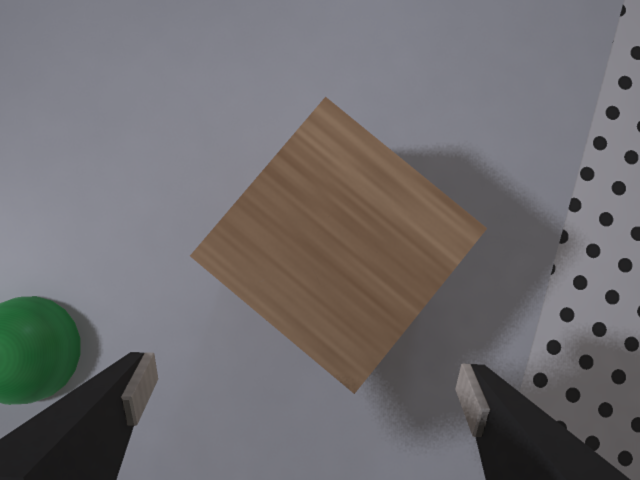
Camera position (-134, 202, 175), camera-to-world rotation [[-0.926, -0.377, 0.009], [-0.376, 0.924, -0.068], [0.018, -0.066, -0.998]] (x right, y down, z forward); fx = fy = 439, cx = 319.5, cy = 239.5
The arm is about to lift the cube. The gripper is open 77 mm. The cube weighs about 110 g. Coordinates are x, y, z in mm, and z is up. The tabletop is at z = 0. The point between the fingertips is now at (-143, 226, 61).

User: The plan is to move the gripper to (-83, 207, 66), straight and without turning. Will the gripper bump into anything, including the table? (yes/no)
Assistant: no
